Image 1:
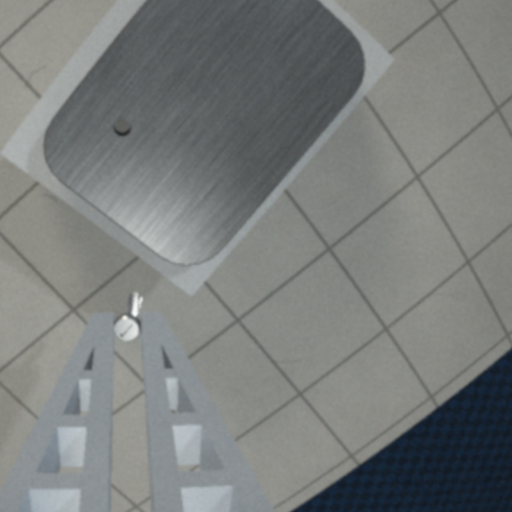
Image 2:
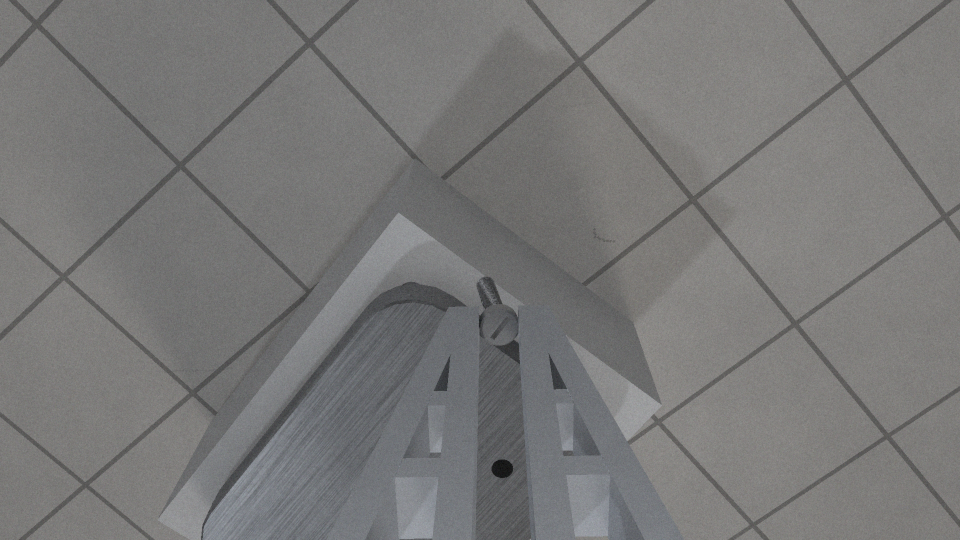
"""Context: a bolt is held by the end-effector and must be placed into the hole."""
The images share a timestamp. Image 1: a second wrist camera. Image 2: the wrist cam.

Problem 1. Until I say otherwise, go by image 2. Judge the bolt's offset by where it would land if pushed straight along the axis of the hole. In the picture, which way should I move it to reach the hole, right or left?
right
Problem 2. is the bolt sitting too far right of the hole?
no
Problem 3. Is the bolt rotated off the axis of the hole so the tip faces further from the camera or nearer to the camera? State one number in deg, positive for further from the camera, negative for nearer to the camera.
+1
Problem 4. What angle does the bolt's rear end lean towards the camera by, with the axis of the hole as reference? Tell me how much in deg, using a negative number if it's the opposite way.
+1
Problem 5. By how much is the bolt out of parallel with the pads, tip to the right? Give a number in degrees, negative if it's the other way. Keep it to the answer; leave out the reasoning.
-7
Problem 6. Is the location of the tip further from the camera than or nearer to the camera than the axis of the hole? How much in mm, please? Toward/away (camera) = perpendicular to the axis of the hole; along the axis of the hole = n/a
nearer, 38.6 mm
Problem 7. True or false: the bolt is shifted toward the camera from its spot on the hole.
True
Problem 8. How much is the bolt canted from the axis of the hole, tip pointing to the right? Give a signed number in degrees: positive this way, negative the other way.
-7
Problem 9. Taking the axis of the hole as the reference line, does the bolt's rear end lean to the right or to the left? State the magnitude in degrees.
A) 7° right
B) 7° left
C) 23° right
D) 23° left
A
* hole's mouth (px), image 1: (122, 127)
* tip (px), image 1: (135, 297)
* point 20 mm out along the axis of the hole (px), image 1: (122, 139)
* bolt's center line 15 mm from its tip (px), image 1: (127, 325)
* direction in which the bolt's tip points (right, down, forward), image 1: [0.13, -0.38, 0.92]
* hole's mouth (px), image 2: (502, 468)
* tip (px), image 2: (485, 284)
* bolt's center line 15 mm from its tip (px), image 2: (498, 322)
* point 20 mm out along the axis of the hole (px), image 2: (503, 538)
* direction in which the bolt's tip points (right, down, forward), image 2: [-0.12, -0.35, 0.93]
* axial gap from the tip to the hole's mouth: 6.7 mm
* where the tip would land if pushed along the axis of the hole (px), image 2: (485, 269)
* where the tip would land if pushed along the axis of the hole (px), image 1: (134, 287)
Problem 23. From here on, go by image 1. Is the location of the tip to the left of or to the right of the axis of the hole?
right
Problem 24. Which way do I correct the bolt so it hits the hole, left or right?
left
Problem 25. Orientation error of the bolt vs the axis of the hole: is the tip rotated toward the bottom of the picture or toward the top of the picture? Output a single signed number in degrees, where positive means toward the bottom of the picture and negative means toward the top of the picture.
-1
